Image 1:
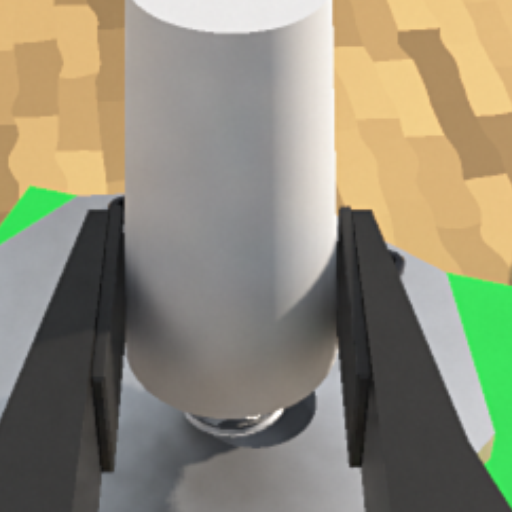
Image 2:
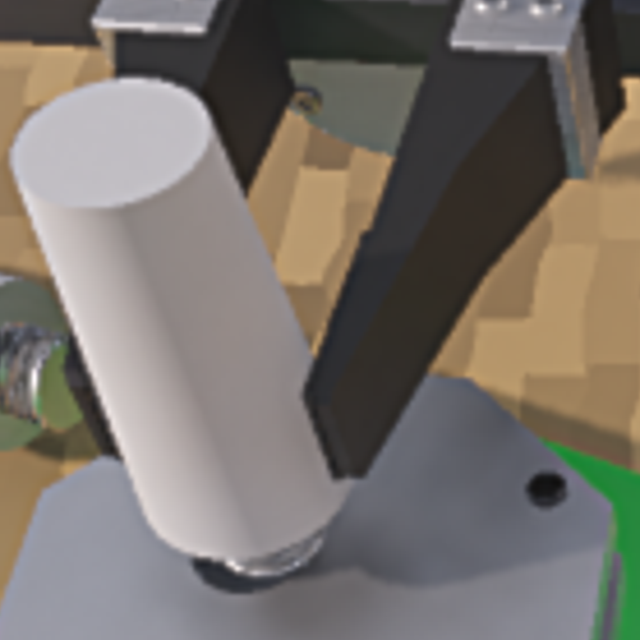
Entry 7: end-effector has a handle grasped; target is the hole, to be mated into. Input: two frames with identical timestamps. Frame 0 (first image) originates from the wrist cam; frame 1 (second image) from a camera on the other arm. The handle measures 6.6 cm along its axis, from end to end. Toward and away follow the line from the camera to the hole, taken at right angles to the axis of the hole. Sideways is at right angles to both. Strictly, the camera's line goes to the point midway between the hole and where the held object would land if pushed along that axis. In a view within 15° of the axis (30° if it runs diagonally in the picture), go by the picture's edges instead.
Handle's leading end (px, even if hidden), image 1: (232, 397)
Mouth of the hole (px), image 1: (255, 401)
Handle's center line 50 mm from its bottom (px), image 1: (230, 105)
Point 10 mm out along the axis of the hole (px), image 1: (256, 352)
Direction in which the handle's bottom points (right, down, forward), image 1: [-0.06, 0.75, 0.66]
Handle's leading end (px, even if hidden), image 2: (272, 535)
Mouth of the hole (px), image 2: (252, 545)
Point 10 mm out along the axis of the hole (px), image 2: (231, 497)
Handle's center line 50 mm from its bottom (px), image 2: (158, 256)
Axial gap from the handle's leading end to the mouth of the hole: 2 mm
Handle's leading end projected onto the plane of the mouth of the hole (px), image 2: (276, 543)
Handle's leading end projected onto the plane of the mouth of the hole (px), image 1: (232, 405)
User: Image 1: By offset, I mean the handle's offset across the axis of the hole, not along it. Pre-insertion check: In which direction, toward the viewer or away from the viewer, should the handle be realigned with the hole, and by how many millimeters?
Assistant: Away from the viewer, 1 mm
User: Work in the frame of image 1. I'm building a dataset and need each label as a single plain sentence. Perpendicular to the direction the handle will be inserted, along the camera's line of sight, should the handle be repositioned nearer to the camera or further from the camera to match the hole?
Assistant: It should be repositioned further from the camera.
